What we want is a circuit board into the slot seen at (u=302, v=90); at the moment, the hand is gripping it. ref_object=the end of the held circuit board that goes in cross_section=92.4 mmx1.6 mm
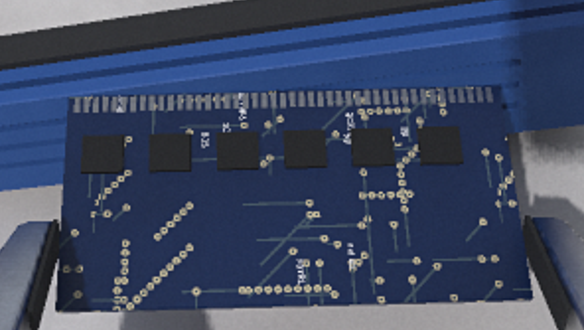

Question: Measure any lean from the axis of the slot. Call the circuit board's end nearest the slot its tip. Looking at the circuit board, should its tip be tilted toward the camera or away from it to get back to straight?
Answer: away
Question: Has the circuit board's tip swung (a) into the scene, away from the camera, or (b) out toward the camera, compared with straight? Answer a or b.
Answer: b
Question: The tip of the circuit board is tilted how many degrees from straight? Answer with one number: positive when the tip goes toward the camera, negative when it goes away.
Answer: +7°
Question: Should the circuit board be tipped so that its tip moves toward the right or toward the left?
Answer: Its tip should move toward the right.
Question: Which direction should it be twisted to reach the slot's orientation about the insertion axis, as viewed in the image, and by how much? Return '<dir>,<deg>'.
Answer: counterclockwise,13
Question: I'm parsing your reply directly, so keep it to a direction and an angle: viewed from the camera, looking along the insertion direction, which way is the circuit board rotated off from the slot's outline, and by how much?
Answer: clockwise 13°
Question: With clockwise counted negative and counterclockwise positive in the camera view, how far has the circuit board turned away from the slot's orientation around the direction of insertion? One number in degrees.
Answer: -13°
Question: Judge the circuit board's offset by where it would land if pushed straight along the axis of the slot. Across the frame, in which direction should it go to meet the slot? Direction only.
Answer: right
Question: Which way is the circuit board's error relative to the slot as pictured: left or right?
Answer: Left
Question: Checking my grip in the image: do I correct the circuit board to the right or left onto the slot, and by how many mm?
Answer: Right, 4.1 mm
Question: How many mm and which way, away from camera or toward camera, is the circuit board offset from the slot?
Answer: 4.9 mm toward the camera.
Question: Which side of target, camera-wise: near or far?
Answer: Near.
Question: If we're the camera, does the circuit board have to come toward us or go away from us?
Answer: away from us
